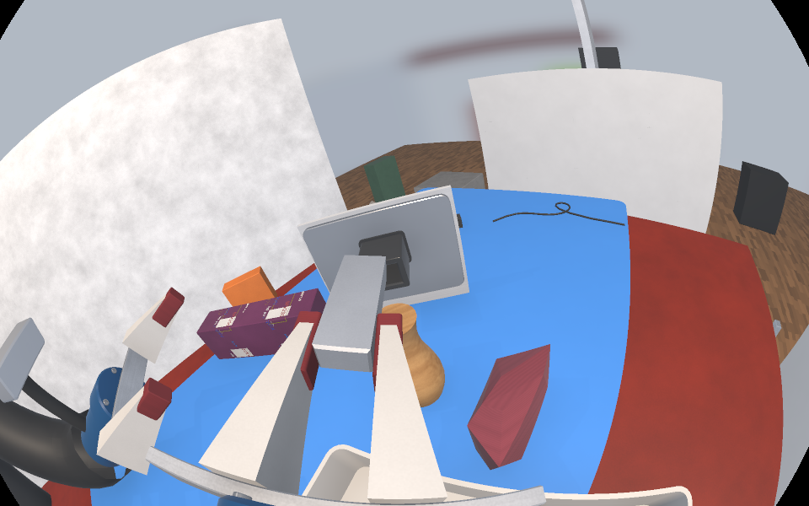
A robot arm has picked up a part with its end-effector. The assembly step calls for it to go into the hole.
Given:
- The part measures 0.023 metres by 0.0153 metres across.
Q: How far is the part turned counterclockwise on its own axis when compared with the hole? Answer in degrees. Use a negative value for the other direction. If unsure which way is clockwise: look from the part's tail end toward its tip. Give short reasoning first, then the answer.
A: Across its tip, its midline runs from [348, 265] to [384, 266]
Matched to the hole, that would run from [349, 269] to [383, 262]
So it's rolled about 15° clockwise
So: -15
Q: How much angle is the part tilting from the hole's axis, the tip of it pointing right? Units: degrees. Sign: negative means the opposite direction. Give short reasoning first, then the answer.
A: Tip at [366, 265]
50 mm back along its center line: [349, 333]
If it were straight, that would be at [353, 332]
The difference has a component of 4.2 px left
At about 2.34 px/mm, that's 4.2 / 2.34 = 1.8 mm
Its tail end leans asin(1.8 / 50) = 2° that way, so its tip points right
So: 2
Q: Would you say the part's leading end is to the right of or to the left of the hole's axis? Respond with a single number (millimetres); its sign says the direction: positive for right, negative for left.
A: -11.0
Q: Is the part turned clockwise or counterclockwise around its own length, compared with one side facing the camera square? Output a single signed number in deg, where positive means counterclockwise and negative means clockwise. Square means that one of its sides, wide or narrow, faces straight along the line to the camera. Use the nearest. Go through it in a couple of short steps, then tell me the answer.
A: Across its tip, its midline runs from [348, 265] to [384, 266]
Square to the camera, that would run from [348, 261] to [383, 270]
So it's rolled about 15° counterclockwise
So: 15
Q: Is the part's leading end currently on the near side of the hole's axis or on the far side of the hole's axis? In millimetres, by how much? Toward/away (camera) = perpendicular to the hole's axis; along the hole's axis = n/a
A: 21.1 mm to the near side
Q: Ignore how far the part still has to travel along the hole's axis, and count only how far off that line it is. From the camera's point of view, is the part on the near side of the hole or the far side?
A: The near side.
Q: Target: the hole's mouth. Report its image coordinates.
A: [382, 276]
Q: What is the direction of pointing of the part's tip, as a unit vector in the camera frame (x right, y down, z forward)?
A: [0.06, -0.55, 0.83]
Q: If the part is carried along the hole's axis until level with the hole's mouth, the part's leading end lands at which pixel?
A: [369, 247]
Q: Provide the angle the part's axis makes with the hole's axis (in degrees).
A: 2
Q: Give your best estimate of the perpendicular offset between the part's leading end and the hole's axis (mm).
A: 23.8
